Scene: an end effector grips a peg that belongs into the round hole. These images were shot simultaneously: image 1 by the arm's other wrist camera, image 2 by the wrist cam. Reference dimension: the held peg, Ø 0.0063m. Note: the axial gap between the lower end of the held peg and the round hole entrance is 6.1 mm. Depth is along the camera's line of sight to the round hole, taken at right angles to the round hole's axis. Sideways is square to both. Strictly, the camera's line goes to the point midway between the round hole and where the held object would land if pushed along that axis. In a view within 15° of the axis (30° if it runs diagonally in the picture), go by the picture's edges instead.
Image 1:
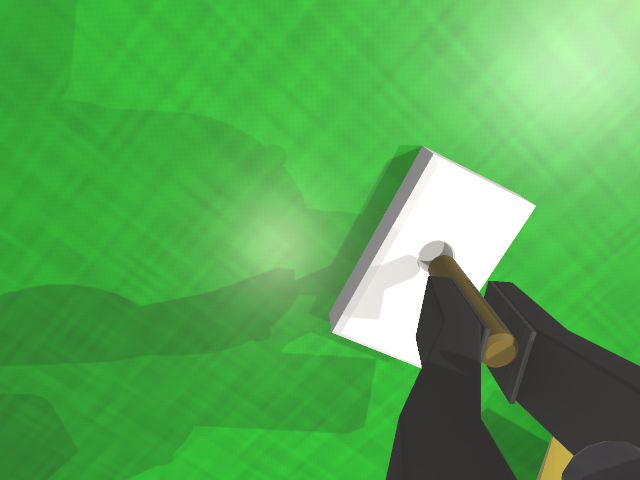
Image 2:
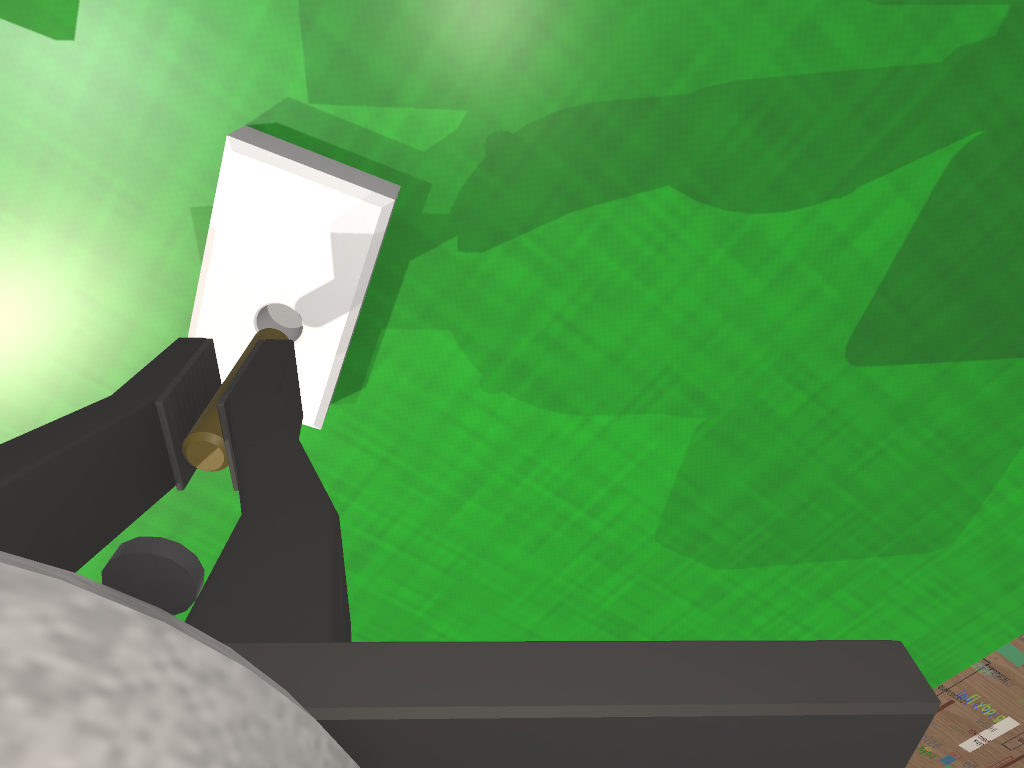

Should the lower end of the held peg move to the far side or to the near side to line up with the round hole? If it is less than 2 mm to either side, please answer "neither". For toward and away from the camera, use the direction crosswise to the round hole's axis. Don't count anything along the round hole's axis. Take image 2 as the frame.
neither
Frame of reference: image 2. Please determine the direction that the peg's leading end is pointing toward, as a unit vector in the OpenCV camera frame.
[-0.04, -0.50, 0.87]
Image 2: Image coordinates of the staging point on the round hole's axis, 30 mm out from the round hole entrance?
[223, 415]
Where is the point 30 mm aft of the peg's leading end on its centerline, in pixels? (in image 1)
[493, 343]
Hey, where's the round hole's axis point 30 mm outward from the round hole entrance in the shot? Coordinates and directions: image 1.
[483, 326]
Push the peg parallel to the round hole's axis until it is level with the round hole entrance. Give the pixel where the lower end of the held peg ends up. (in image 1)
[434, 255]
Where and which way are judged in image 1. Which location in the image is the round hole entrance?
[436, 258]
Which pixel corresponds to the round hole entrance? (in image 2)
[279, 325]
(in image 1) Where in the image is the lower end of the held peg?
[441, 267]
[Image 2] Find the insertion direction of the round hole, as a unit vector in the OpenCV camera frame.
[-0.04, -0.50, 0.87]
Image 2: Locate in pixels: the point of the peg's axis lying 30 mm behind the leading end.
[212, 443]
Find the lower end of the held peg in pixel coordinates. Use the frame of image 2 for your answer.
[273, 342]
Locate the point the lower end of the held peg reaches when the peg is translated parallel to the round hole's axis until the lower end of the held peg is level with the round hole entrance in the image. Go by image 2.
[282, 327]
